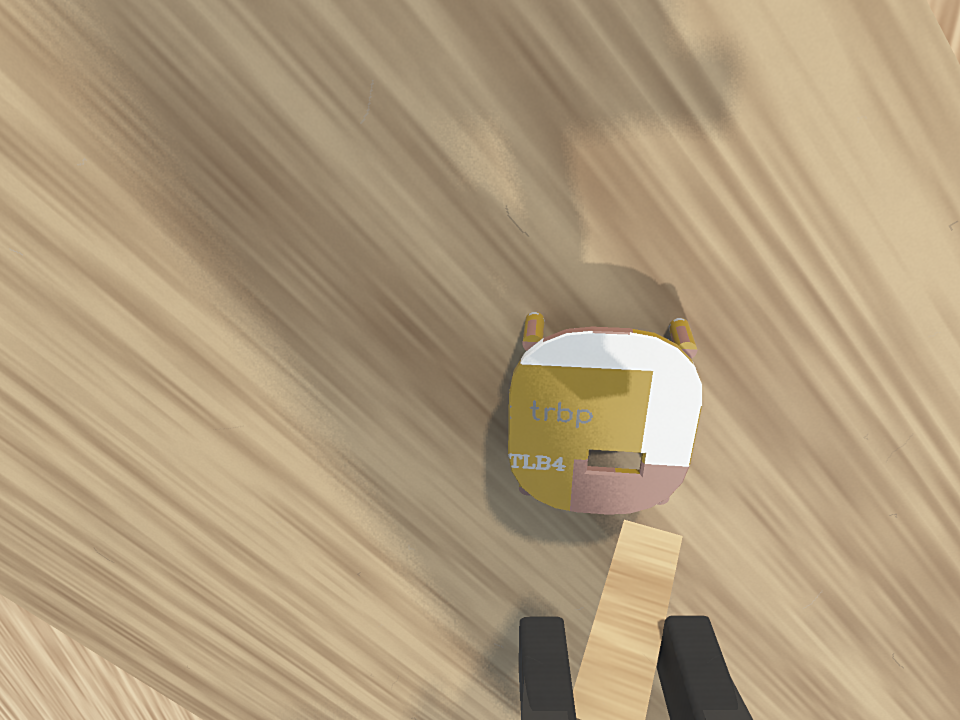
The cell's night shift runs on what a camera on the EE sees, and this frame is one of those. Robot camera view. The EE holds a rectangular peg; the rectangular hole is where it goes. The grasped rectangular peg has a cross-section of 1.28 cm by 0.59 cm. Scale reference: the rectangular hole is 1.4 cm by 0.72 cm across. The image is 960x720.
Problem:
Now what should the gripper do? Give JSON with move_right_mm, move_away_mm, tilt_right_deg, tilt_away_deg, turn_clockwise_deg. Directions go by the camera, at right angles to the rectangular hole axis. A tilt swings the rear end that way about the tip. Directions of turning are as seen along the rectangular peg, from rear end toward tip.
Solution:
{"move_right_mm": -6.5, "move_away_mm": 1.8, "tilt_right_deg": 17, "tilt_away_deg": -2, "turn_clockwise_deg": 0}
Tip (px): (651, 536)
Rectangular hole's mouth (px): (614, 463)
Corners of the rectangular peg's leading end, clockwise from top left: (624, 519), (682, 536), (678, 553), (621, 536)
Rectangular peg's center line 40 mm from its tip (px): (608, 707)
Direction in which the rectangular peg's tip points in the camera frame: [0.39, -0.56, 0.73]
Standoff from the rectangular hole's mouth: 28.0 mm
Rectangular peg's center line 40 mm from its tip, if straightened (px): (677, 711)
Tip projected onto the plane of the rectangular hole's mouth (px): (639, 455)
